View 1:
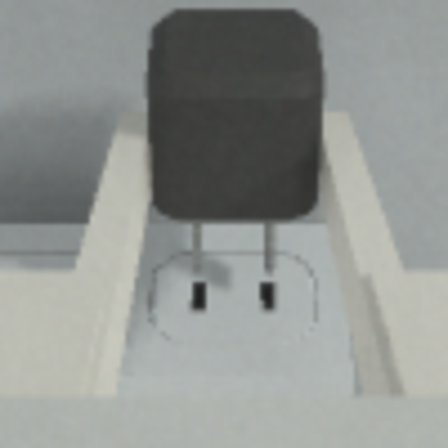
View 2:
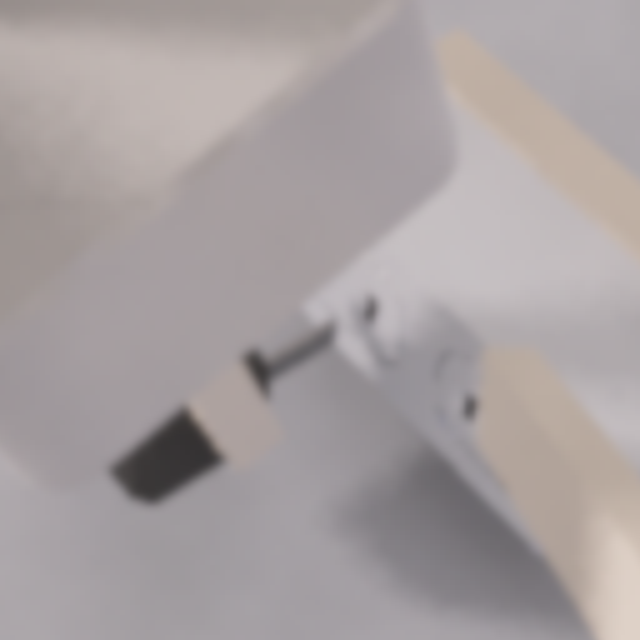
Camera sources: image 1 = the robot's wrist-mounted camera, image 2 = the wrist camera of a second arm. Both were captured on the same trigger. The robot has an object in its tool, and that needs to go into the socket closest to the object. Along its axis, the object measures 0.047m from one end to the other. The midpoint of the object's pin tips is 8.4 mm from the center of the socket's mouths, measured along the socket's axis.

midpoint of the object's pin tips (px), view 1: (233, 264)
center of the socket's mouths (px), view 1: (233, 295)
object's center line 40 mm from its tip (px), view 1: (234, 78)
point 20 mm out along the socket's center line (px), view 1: (234, 213)
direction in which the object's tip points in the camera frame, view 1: [0.00, 0.81, 0.59]
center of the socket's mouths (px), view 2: (349, 286)
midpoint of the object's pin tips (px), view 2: (313, 306)
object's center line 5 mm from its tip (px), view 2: (291, 319)
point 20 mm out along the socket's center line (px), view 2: (262, 338)
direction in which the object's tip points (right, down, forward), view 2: [0.83, -0.48, 0.28]
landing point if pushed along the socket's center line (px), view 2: (349, 284)
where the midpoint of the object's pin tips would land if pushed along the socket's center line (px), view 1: (233, 298)
